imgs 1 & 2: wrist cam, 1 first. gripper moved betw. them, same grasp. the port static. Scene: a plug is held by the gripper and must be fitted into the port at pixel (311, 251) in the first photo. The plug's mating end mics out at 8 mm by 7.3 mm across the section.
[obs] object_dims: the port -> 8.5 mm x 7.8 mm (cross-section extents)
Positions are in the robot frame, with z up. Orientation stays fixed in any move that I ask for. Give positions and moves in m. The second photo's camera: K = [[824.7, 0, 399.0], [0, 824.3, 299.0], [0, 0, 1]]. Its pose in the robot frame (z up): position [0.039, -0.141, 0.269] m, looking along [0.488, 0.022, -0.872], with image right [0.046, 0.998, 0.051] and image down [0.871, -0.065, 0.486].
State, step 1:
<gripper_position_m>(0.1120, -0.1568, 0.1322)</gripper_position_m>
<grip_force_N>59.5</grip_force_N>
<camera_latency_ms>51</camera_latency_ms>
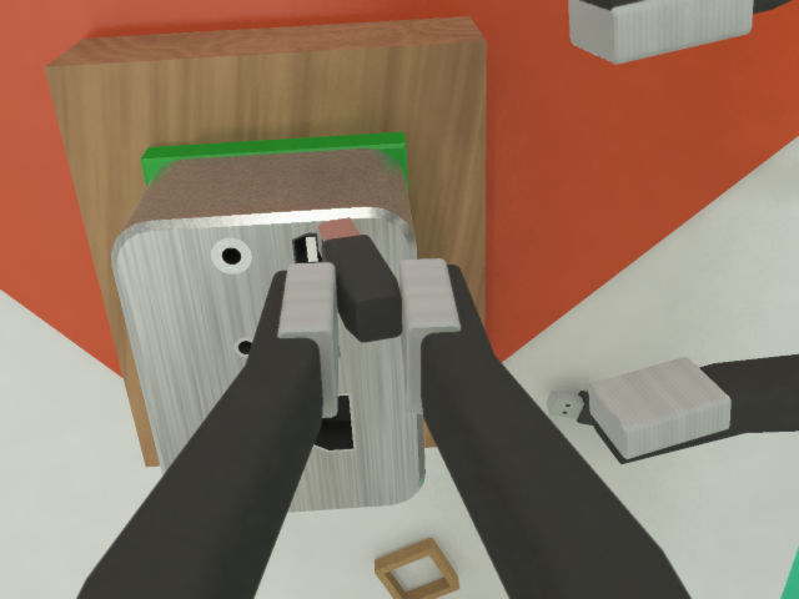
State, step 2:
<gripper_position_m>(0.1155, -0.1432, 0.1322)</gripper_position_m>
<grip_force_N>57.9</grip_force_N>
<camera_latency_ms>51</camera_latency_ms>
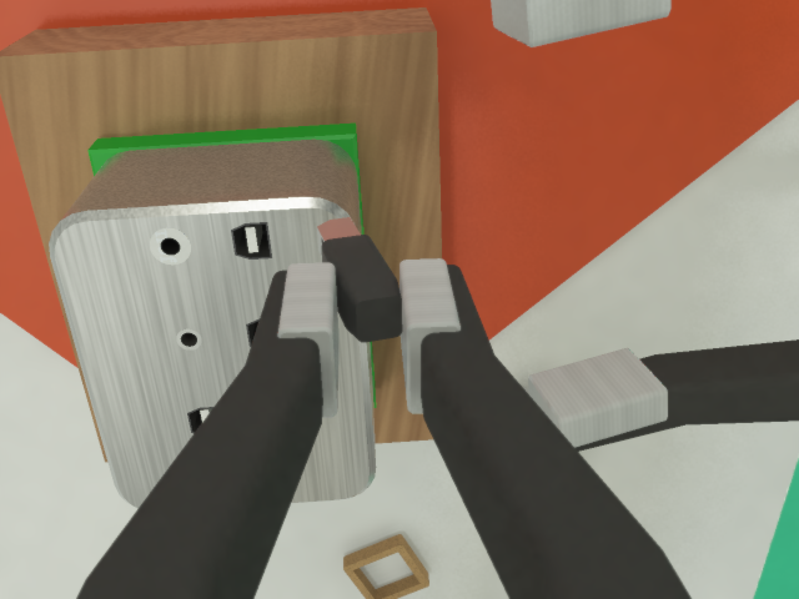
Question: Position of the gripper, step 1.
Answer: (0.1120, -0.1568, 0.1322)

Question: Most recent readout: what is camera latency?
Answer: 51 ms

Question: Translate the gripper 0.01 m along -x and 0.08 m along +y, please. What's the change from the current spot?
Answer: (-0.0100, 0.0800, 0.0000)
